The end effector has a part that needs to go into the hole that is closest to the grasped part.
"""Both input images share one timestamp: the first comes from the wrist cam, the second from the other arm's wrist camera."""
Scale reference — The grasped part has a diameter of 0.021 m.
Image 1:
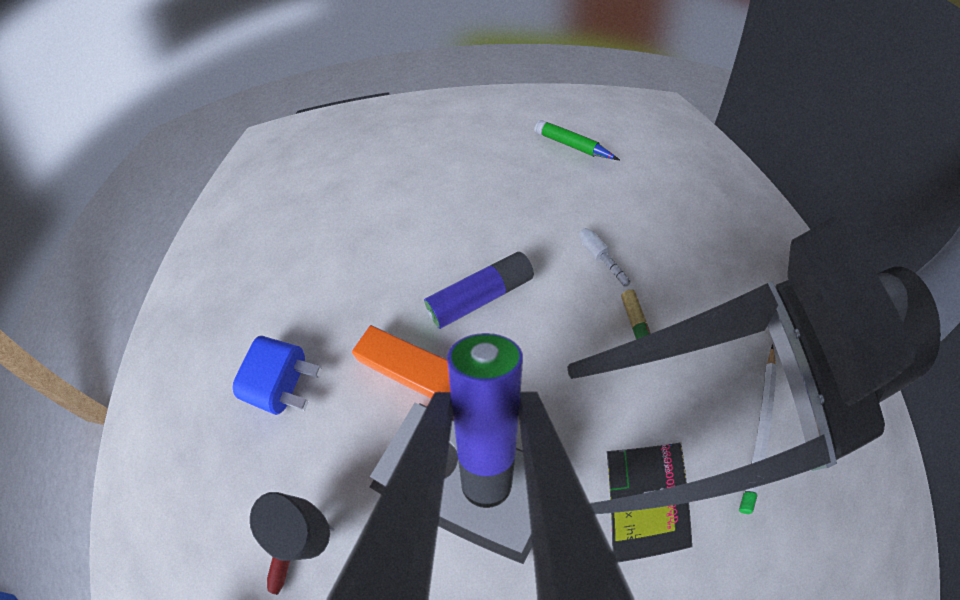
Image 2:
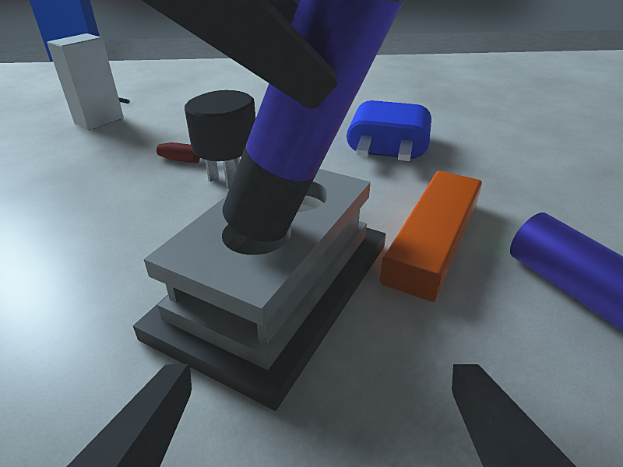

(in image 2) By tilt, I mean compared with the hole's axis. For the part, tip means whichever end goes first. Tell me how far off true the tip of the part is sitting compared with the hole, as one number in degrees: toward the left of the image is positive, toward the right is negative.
23°
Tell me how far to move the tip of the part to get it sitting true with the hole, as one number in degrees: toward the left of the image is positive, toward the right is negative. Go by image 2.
-23°
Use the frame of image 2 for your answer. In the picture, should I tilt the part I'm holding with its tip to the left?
No
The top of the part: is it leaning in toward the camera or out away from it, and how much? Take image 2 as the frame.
In toward the camera, 5 degrees
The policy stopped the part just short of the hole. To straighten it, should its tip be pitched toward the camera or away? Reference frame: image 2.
Its tip should be pitched toward the camera.
